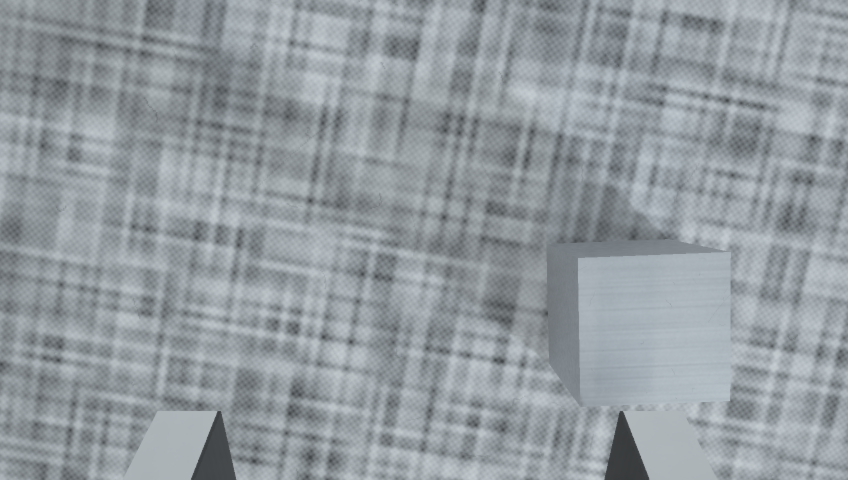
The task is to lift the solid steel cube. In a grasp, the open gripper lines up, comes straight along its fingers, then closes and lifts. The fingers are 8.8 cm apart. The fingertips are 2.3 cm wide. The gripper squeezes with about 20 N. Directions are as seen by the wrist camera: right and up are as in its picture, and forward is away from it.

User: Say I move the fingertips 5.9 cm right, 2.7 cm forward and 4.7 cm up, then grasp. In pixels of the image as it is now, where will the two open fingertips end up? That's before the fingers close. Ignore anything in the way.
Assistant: [475, 242] and [795, 243]

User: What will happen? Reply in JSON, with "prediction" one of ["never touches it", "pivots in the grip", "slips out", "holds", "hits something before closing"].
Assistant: {"prediction": "holds"}
